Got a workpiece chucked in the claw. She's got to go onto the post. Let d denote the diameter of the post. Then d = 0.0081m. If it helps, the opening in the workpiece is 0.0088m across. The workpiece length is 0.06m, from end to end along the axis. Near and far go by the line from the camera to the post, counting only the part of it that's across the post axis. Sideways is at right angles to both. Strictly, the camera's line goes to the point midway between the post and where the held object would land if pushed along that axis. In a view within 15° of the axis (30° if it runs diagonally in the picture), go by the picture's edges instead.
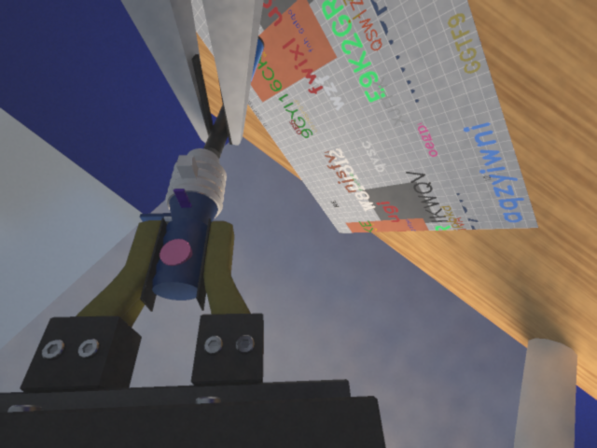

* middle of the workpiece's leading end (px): [203, 160]
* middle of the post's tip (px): [211, 154]
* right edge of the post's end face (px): [219, 158]
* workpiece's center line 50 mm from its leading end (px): [182, 263]
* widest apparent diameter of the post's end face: 19 px
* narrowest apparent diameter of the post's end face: 12 px
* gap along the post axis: 7 mm
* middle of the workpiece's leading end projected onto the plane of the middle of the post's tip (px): [207, 149]
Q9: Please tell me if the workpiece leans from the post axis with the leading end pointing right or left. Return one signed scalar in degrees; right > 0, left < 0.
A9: -8
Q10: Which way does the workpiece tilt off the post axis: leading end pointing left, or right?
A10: left
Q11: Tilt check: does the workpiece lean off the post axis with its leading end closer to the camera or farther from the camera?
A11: farther
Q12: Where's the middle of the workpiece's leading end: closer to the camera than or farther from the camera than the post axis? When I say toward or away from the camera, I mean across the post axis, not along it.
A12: closer
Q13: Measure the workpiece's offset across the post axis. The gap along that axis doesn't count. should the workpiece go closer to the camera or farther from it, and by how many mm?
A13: farther from the camera, 2 mm
